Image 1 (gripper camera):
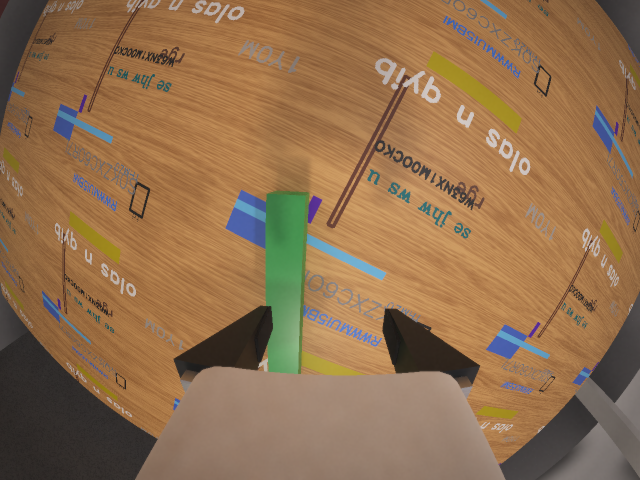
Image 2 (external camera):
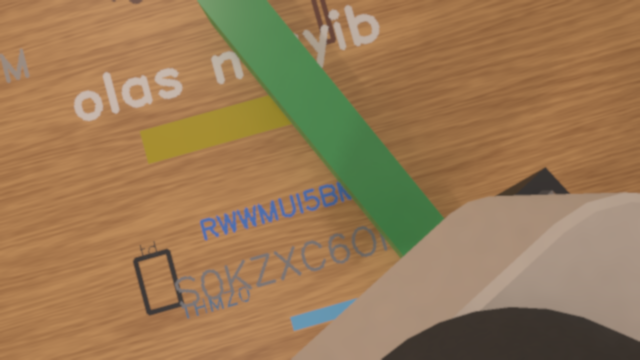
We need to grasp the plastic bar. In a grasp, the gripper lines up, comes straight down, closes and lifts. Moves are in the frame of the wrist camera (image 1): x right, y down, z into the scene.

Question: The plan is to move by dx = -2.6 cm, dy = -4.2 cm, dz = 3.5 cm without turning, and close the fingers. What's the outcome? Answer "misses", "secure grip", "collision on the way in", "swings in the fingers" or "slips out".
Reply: secure grip

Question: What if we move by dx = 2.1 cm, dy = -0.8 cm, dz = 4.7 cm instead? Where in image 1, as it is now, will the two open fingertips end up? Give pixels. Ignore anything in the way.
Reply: (318, 285) and (398, 285)

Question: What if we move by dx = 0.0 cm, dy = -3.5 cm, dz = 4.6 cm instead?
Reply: (284, 242) and (367, 244)

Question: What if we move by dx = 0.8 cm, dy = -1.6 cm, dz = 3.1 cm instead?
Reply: (293, 276) and (384, 277)

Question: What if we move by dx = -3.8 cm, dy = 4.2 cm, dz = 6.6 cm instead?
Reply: (241, 341) and (308, 346)

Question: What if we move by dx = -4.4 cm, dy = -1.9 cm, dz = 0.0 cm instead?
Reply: (188, 276) and (289, 282)

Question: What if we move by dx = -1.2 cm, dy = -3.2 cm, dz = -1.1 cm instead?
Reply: (239, 250) and (364, 253)

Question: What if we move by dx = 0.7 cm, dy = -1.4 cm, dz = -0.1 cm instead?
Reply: (284, 289) and (398, 291)

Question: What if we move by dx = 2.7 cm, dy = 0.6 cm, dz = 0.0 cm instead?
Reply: (327, 329) and (432, 326)
